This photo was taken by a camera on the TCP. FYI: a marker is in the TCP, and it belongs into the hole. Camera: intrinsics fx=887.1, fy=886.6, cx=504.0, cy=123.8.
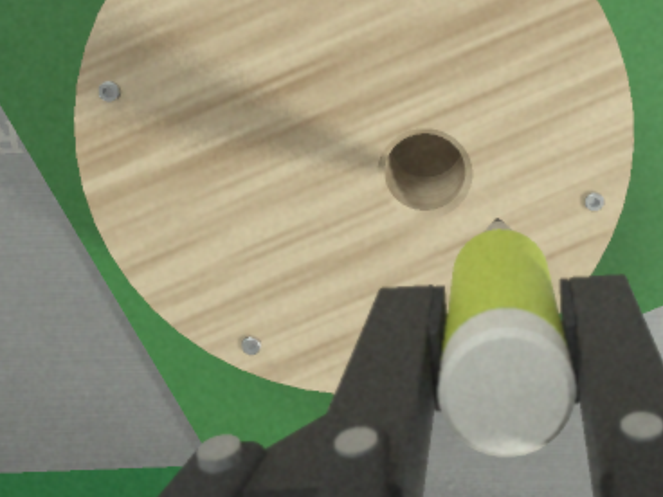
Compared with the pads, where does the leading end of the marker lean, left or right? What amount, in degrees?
Left, 2°
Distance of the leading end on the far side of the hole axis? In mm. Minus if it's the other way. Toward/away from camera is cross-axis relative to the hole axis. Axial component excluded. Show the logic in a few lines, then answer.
Leading end at [497, 221], hole at [425, 174]
Gap along the axis ≈ 18.3 mm
Pushed straight in, it lands at [492, 196]
Its miss has a component of 26.4 px away from the camera
Scale that way ≈ 3.8 px/mm
Offset = 26.4 / 3.8 = 6.9 mm
Final answer: 6.9
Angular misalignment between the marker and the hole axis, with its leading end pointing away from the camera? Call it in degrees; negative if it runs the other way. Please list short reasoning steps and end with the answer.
Leading end at [497, 221]
50 mm back along its center line: [501, 292]
If it were straight, that would be at [515, 322]
The difference has a component of 29.8 px towards the camera
At about 5.18 px/mm, that's 29.8 / 5.18 = 5.8 mm
Its back end leans asin(5.8 / 50) = 7° that way, so its leading end points away from the camera
Final answer: 7
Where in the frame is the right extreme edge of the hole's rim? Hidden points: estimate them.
[465, 171]
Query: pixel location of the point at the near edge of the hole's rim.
[421, 135]
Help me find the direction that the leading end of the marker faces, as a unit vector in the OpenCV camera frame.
[-0.02, -0.14, 0.99]
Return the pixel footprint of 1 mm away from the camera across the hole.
3.8
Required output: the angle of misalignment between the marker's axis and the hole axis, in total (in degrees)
7°
